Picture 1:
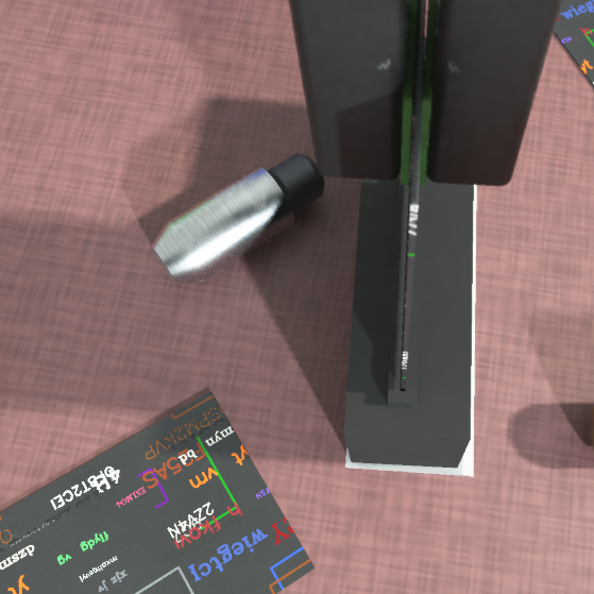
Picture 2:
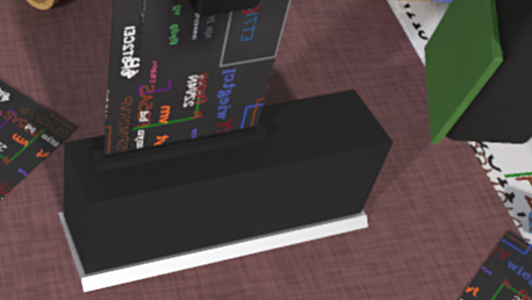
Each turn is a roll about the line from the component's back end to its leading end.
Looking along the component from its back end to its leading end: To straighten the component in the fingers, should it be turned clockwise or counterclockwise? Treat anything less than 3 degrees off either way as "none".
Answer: none
